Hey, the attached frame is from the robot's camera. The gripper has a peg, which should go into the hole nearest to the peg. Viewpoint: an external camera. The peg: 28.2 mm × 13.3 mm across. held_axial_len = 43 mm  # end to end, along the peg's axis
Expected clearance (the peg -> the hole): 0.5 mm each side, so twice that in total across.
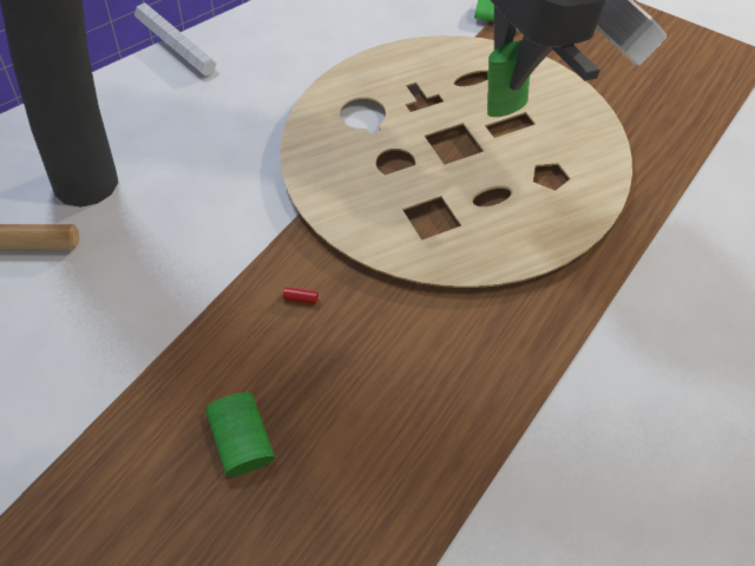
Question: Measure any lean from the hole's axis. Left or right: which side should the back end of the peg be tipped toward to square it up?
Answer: Right
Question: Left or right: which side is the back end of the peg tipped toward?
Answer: Left
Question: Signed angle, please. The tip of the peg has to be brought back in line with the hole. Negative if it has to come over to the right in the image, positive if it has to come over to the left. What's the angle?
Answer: 4.3°
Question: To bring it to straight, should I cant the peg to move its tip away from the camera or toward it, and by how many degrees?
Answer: Tip toward the camera, 2.9°
